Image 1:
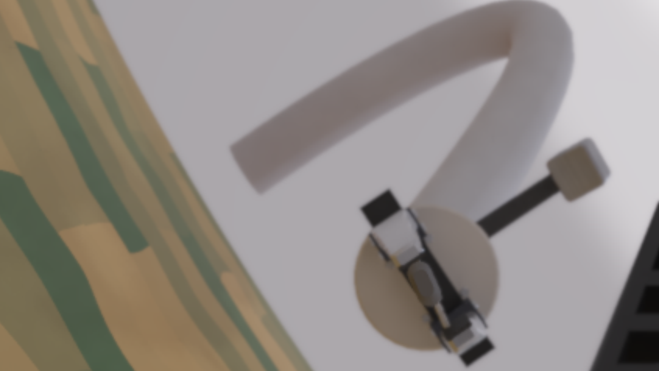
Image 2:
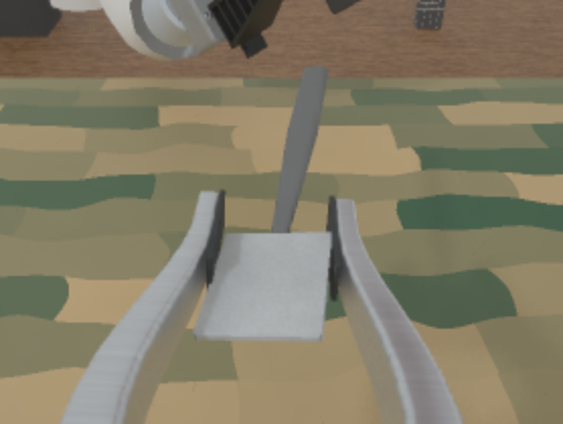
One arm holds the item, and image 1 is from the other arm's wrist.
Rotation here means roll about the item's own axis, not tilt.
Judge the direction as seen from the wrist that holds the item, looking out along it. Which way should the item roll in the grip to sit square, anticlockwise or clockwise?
clockwise

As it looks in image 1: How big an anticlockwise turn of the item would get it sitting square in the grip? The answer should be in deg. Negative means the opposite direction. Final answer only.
9

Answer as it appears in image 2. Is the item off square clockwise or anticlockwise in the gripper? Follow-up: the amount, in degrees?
anticlockwise, 9 degrees
